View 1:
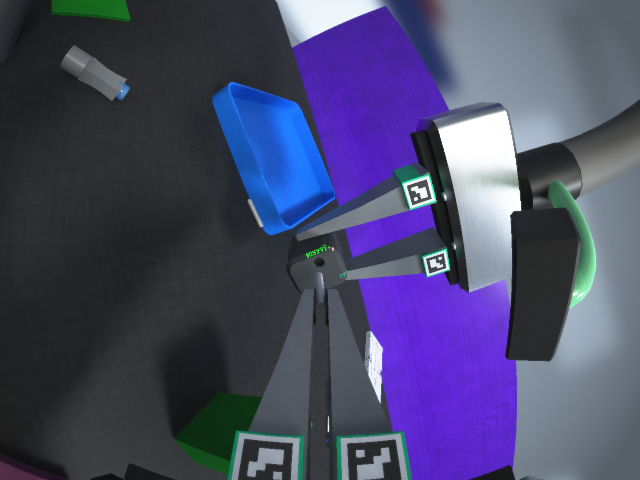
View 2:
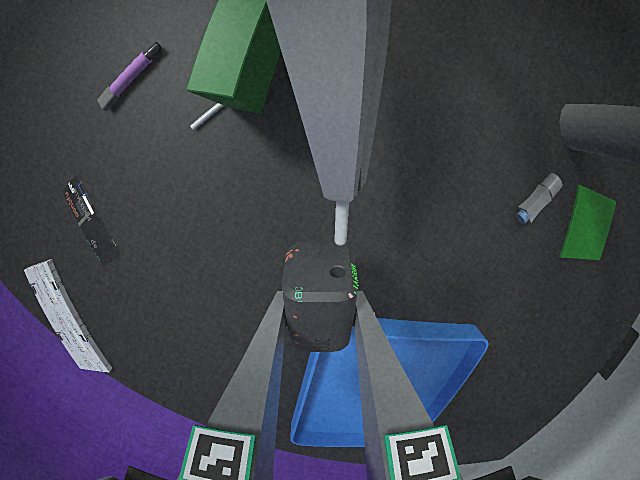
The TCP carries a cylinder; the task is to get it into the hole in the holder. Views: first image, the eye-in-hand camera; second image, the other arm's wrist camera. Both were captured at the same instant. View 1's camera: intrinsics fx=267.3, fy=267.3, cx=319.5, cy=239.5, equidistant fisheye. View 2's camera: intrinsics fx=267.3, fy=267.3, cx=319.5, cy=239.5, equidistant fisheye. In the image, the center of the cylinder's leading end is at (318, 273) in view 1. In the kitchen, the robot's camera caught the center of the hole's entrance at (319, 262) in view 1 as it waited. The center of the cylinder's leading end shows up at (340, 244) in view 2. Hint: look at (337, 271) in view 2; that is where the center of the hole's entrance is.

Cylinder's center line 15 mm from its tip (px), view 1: (319, 289)
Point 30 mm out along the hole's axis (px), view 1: (321, 292)
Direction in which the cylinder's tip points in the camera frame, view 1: [-0.05, -0.41, 0.91]
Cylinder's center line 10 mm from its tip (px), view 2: (341, 220)
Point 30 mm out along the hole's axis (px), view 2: (341, 200)
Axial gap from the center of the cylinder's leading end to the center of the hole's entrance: 12 mm
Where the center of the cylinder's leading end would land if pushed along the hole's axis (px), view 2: (338, 270)
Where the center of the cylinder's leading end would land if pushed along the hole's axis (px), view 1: (317, 262)
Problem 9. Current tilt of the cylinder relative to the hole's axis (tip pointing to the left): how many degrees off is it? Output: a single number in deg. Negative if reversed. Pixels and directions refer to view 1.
0
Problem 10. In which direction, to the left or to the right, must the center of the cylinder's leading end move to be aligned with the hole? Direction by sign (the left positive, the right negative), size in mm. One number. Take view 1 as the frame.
-1
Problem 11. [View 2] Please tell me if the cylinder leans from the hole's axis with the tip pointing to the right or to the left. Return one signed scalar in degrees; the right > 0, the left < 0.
0
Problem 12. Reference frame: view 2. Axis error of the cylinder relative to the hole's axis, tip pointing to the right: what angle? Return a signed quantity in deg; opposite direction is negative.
0
